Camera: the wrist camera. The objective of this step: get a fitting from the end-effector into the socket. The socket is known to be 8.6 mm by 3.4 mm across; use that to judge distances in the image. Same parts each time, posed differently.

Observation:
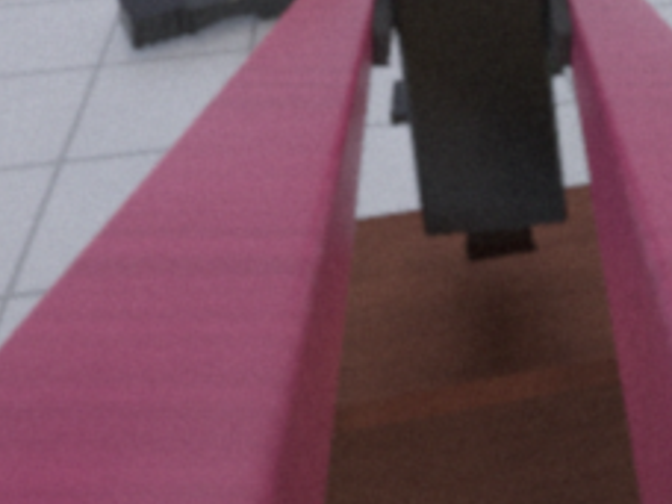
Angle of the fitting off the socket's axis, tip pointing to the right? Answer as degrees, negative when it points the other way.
4
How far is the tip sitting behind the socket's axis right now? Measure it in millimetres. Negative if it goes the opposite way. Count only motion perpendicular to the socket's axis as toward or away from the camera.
-1.6
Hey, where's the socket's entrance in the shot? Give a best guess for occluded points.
[500, 246]
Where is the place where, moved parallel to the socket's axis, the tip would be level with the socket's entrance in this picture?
[500, 256]
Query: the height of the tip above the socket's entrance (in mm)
3.1

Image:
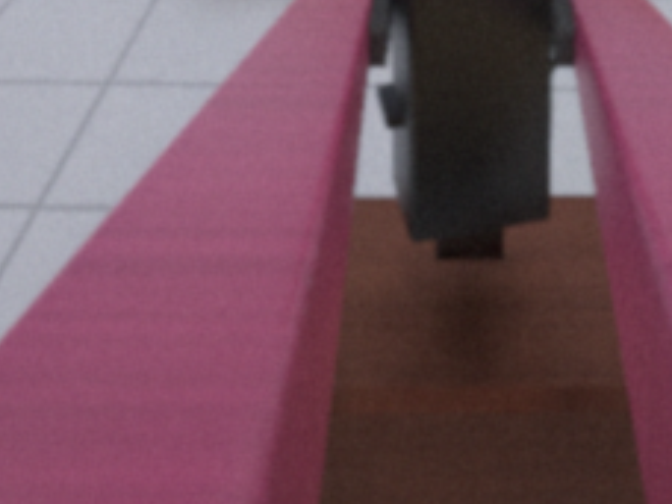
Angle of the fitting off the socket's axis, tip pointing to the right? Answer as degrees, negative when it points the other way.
-1
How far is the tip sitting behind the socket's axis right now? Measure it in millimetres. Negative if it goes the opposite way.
-1.4
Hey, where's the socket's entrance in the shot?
[469, 249]
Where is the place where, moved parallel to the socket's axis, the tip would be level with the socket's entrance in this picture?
[469, 257]
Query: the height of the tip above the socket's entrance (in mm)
2.9

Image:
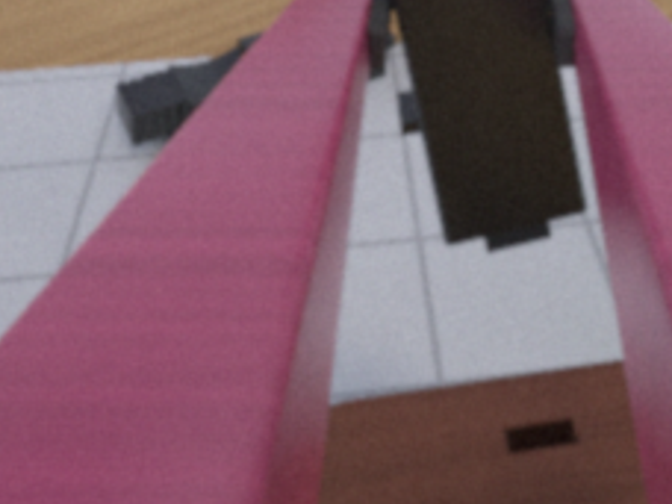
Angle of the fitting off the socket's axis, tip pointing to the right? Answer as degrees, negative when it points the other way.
11
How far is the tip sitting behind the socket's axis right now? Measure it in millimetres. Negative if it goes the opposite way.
2.7
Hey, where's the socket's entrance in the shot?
[541, 435]
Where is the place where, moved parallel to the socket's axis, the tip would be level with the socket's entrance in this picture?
[515, 413]
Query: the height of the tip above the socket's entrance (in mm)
24.6

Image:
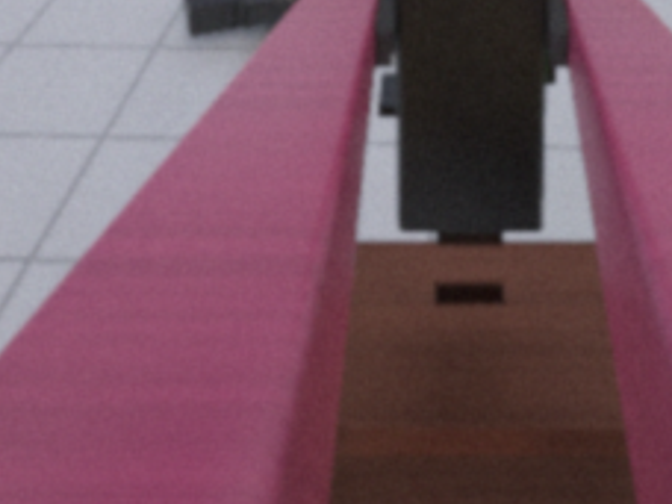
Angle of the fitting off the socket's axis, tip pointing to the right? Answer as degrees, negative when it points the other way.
0
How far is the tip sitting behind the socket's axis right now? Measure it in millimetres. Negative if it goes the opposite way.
0.0
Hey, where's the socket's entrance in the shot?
[469, 293]
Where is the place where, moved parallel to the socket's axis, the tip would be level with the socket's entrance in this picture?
[469, 293]
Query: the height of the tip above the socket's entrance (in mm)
7.6

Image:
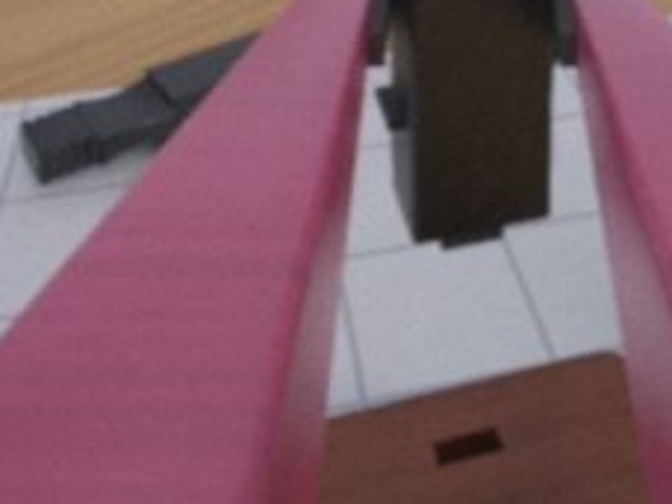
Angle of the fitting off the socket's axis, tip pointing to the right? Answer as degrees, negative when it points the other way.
0
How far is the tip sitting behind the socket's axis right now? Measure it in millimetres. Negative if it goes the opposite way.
0.0
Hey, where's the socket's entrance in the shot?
[468, 445]
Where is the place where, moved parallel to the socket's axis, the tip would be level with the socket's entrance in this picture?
[468, 445]
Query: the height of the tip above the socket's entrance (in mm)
29.5

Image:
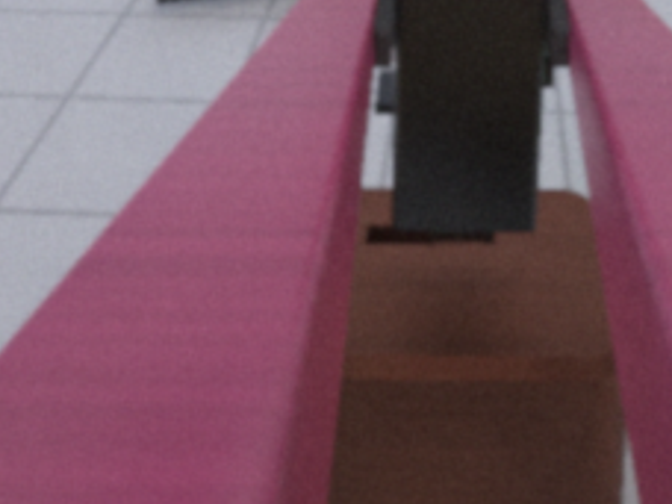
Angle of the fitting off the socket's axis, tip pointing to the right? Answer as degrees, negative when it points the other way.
-1
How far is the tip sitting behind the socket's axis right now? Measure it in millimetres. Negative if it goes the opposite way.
-5.7
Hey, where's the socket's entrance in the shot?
[400, 234]
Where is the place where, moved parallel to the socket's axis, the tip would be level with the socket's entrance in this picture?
[461, 267]
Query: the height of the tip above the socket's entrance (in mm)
4.5

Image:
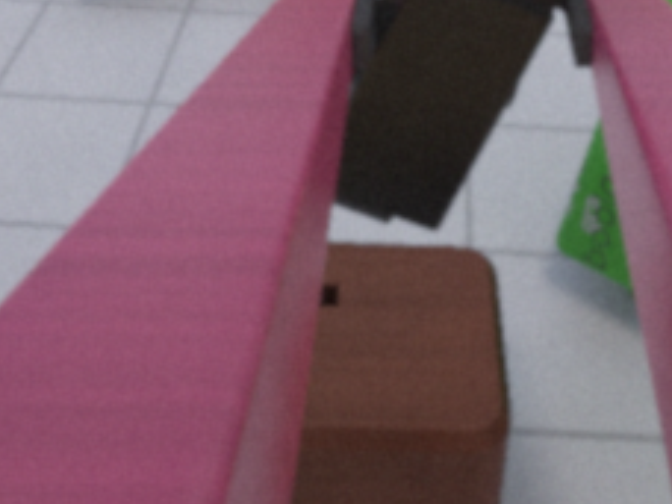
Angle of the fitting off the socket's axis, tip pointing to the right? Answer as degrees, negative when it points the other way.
-20
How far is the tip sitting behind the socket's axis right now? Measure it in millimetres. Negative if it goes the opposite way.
-8.5
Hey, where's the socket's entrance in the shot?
[306, 294]
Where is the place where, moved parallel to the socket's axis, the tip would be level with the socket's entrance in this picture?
[350, 350]
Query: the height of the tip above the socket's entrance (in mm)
23.0

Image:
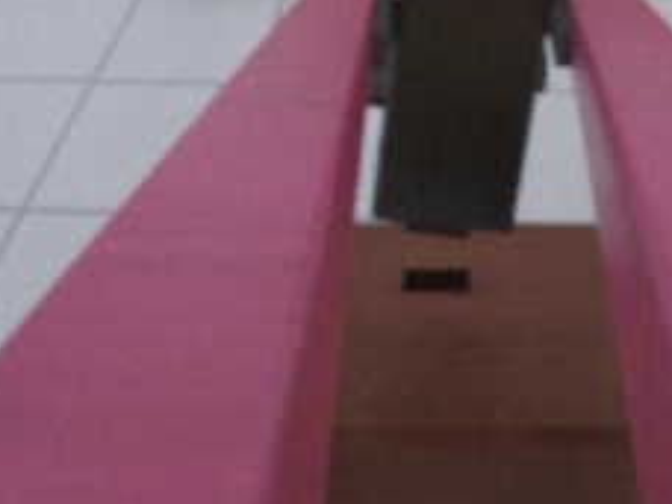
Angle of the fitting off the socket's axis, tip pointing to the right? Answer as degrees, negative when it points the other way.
-8
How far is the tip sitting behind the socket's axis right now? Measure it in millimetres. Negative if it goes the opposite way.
-1.3
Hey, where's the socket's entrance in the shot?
[436, 280]
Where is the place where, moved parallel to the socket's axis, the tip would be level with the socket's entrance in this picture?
[437, 289]
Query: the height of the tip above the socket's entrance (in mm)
9.7
